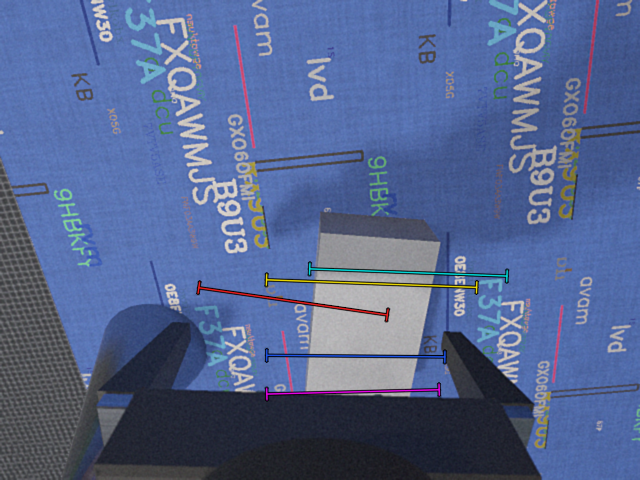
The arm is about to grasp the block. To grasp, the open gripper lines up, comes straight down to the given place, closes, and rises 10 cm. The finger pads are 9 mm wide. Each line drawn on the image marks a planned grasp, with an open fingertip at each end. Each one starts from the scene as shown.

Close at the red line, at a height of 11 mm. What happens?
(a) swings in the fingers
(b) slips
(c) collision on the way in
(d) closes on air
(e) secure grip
c

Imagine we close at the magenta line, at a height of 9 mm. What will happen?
It slips out as the fingers close.
